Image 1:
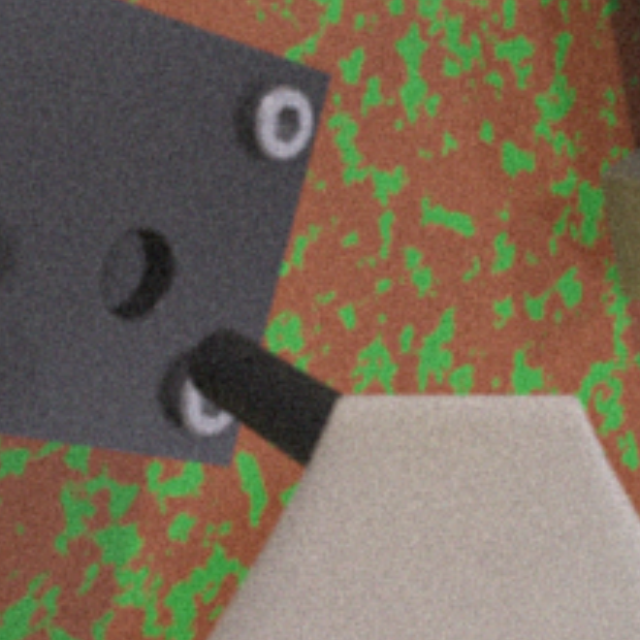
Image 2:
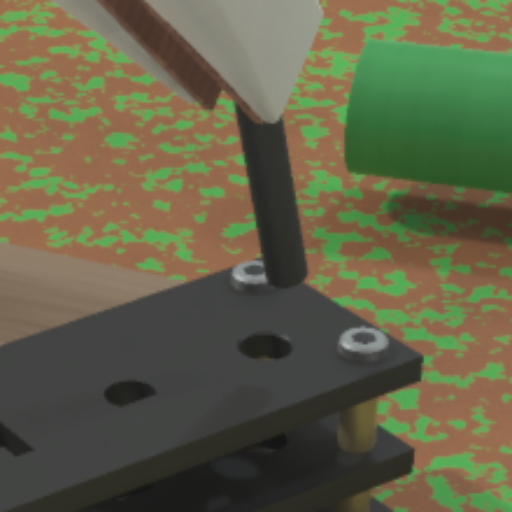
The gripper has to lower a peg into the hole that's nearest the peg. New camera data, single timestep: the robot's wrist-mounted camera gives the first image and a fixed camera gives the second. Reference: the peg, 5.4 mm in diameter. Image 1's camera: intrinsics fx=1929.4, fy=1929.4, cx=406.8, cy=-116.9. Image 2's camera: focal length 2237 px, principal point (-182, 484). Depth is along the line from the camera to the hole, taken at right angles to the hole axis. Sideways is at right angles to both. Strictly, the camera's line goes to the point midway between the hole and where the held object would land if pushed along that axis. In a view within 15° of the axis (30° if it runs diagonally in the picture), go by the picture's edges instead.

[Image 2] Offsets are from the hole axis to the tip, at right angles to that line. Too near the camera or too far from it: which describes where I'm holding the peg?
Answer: Too near the camera.
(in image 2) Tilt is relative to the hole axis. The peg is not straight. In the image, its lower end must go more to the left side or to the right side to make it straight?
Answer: left
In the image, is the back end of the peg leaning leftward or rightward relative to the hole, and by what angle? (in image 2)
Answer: Leftward, 9°
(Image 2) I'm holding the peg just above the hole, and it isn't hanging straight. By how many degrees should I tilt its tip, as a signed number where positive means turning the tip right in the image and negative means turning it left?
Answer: -9°
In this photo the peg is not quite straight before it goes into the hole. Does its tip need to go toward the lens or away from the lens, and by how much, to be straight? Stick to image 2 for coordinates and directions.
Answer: Toward the lens, 14°
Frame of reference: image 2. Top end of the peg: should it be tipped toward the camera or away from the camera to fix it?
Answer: away
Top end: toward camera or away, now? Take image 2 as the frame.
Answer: toward
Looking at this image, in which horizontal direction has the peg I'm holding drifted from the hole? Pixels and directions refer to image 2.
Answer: To the right.
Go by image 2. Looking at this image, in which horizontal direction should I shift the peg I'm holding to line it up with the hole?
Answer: To the left.
